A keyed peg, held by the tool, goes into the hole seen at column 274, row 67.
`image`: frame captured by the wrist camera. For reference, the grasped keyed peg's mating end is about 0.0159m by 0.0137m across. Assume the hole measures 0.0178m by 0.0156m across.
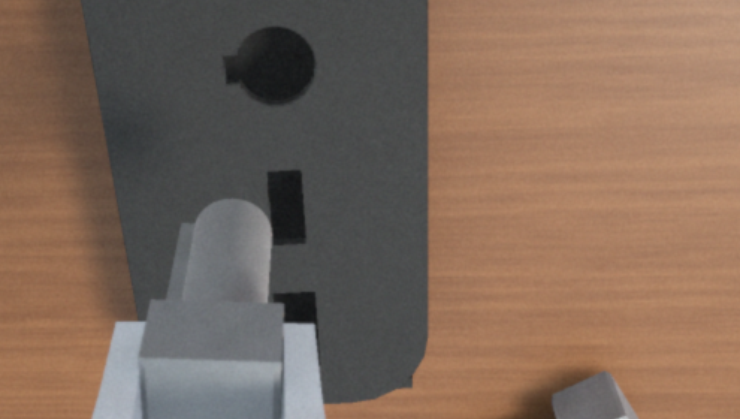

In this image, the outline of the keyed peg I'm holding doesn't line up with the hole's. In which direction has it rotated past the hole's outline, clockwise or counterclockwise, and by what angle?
Clockwise, 6°.
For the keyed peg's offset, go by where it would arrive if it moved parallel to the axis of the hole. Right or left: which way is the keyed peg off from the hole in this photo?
It's off to the left.
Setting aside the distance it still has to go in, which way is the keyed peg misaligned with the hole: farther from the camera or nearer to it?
Farther
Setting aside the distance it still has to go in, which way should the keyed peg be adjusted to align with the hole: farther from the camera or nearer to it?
Nearer
